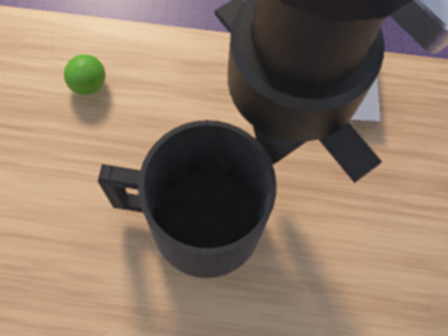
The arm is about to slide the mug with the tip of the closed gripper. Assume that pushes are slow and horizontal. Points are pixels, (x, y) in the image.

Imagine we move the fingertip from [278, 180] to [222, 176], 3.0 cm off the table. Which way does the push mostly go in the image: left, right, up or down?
left

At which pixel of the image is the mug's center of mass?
[198, 206]

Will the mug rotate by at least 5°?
Yes
